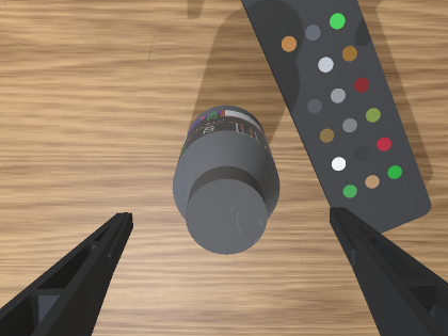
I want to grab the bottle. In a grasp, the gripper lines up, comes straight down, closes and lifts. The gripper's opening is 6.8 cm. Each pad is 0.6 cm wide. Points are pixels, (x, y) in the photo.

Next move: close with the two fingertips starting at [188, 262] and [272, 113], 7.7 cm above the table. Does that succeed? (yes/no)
yes
